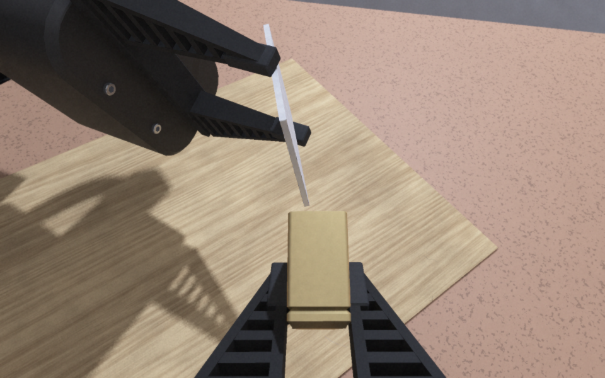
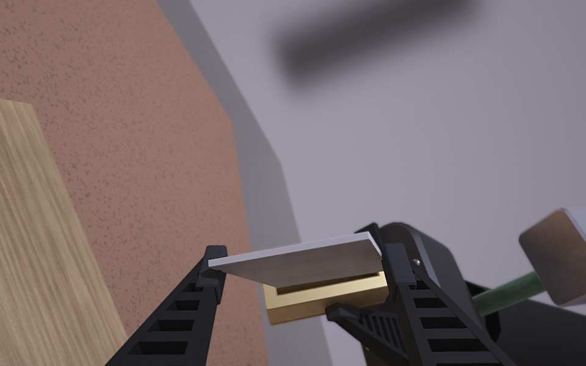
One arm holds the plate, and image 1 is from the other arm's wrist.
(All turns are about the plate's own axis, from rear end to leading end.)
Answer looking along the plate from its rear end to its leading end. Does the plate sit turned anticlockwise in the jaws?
Yes

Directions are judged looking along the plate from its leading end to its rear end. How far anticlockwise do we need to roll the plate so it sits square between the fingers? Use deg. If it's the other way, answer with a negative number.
+6
